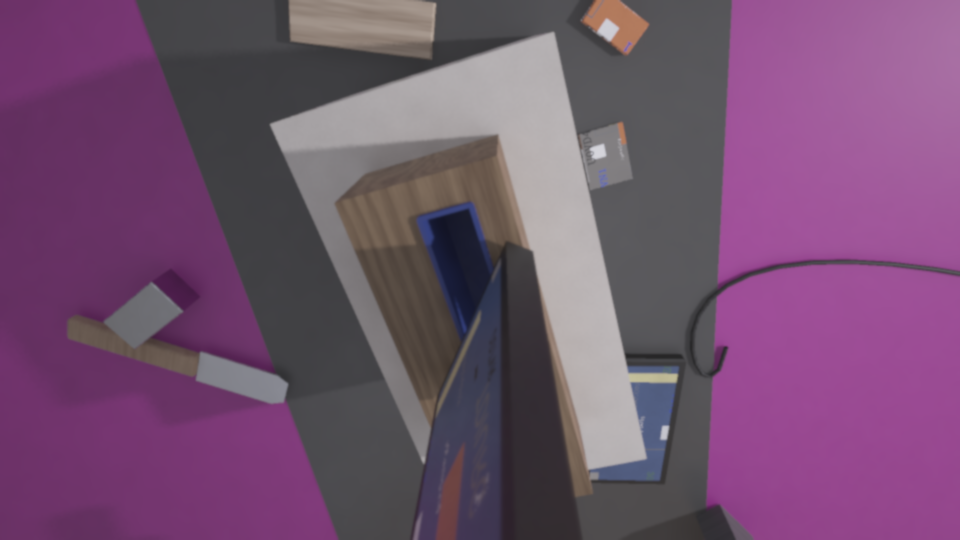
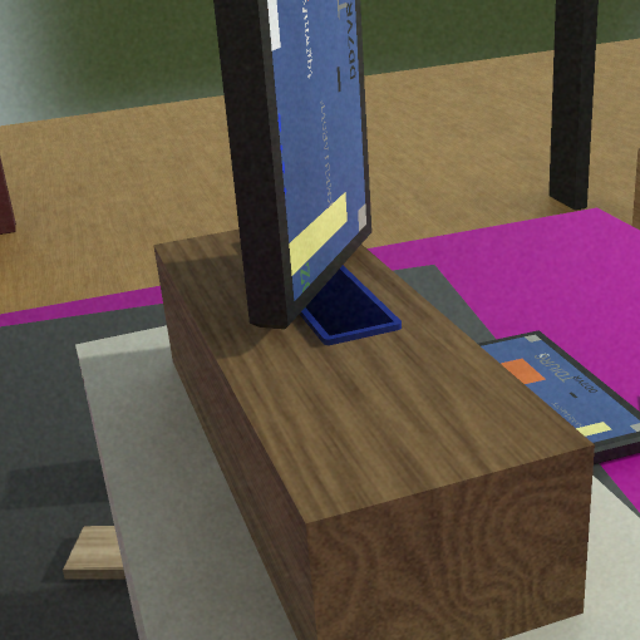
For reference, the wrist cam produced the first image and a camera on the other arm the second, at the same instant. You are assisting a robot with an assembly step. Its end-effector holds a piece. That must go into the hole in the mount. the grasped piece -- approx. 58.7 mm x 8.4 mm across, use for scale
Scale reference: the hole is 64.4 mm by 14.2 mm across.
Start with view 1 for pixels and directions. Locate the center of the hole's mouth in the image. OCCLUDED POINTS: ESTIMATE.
[477, 310]

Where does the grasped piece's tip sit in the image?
[481, 326]

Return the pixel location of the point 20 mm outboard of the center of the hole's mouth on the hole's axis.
[474, 346]

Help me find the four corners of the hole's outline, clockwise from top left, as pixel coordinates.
[421, 221], [469, 208], [526, 388], [485, 396]

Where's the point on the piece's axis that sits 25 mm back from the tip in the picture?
[478, 372]

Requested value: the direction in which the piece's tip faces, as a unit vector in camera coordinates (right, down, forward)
[0.04, -0.39, 0.92]

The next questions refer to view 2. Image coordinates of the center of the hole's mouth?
[311, 274]

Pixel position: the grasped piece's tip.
[317, 278]

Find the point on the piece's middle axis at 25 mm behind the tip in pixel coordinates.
[309, 171]

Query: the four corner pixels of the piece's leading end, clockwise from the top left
[344, 238], [365, 239], [284, 329], [259, 327]

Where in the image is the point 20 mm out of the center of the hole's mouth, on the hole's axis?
[304, 192]

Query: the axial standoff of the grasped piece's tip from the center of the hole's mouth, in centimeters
0.1

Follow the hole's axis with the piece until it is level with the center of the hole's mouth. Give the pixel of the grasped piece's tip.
[318, 282]

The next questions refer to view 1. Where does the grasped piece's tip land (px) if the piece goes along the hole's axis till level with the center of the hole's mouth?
[482, 324]

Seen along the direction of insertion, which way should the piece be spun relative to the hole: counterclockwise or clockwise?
It should be spun counterclockwise.

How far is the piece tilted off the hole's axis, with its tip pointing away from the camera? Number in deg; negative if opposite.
2

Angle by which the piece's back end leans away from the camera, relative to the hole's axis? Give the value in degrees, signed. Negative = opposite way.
-2

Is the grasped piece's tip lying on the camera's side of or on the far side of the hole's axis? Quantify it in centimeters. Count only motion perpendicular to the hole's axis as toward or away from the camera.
0.5 cm to the far side

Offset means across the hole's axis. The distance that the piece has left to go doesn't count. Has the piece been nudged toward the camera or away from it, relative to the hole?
Away from it
